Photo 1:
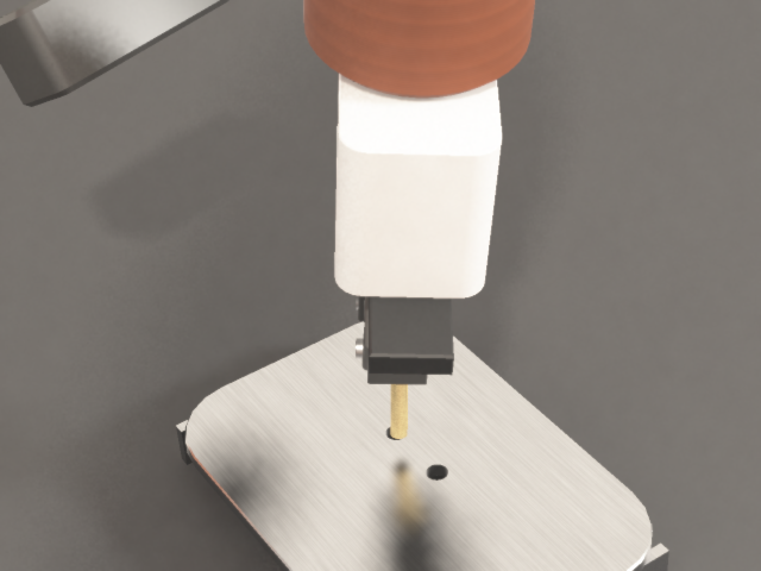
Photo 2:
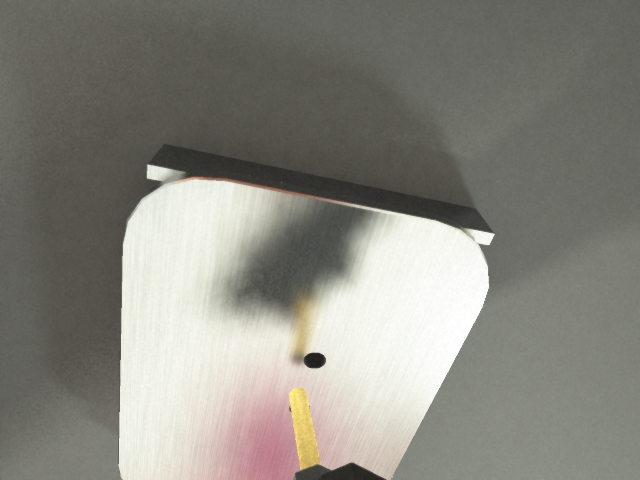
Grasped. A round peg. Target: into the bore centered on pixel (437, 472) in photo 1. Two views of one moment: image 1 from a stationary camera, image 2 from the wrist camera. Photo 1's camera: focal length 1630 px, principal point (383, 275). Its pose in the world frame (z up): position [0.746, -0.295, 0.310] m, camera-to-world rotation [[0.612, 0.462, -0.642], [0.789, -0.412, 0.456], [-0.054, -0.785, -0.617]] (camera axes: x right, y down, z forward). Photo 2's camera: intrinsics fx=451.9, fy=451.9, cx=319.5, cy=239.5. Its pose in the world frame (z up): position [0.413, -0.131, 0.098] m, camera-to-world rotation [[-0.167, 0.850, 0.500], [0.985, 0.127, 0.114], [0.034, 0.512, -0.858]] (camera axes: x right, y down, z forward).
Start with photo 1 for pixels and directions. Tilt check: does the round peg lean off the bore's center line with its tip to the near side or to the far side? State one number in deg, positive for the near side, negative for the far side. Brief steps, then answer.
If it were straight, the round peg would be seen about 46° from end-on
It's seen about 55° from end-on
Its back end leans 55 - 46 = 9° to the far side, so its tip points to the near side
So: 9
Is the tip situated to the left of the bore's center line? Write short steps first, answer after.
Tip at (399, 433), bore at (437, 472)
Gap along the axis ≈ 5.9 mm
Pushed straight in, it lands at (400, 450)
Its miss has a component of 35.7 px left
Scale that way ≈ 3.93 px/mm
Offset = 35.7 / 3.93 = 9.1 mm
So: Yes
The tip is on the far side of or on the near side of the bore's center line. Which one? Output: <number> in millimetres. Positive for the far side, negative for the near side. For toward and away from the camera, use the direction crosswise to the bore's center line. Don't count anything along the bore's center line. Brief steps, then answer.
Photo 1: tip at (399, 433), bore at (437, 472)
Photo 2: tip at (297, 394), bore at (299, 408)
Let g be the gap along the axis, d the offset away from photo 1's camera, and s the offset to the right in photo 1
s ≈ -9.1 mm
In photo 1 it looks 10.1 mm out along the axis: 0.71 g + 0.71 d + 0.01 s = 10.1
In photo 2 it looks -3.2 mm out along the axis: 0.78 g - 0.45 d + 0.44 s = -3.2
Solving: g = 5.9 mm, d = 8.4 mm
So: 8.4
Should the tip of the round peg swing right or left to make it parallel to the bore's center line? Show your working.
Tip at (399, 433)
10 mm back along its center line: (399, 401)
If it were straight, that would be at (397, 405)
The difference has a component of 2.1 px right
At about 3.98 px/mm, that's 2.1 / 3.98 = 0.5 mm
Its back end leans asin(0.5 / 10) = 3° that way, so its tip points left
So: Right
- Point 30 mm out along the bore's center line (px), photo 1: (433, 383)
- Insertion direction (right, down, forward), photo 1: [0.05, 0.79, 0.62]
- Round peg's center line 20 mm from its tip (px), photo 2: (310, 467)
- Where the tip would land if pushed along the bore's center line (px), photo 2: (297, 375)
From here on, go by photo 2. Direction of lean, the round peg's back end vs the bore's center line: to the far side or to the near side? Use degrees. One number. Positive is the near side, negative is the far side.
4
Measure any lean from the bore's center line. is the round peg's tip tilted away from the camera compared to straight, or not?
yes
